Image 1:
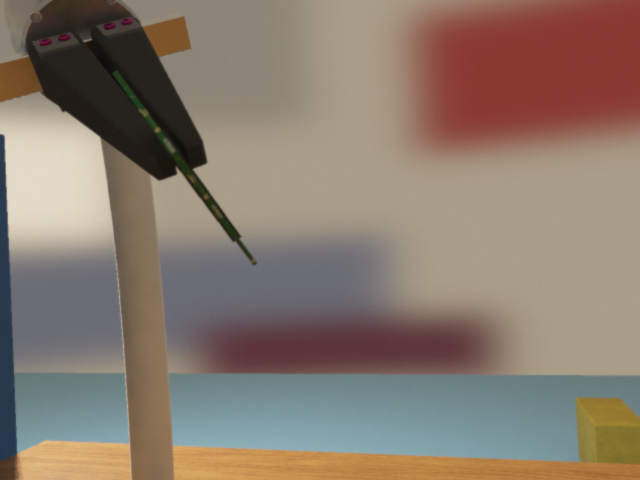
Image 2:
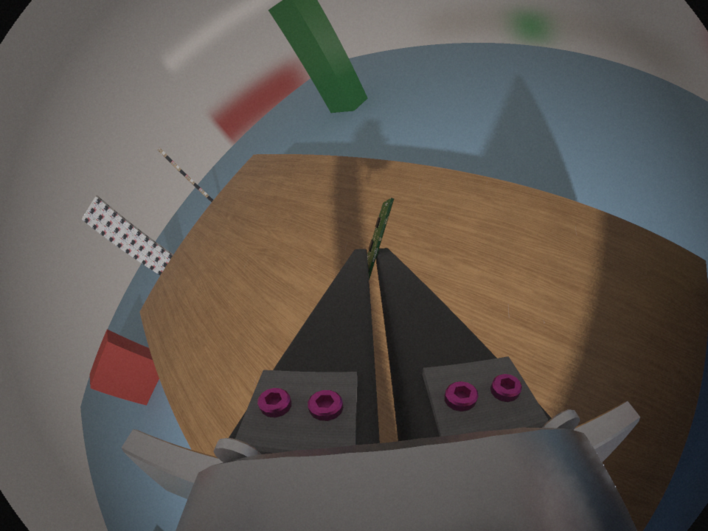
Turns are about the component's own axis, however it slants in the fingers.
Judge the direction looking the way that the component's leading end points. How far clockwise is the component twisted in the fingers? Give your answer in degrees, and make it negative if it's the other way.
19
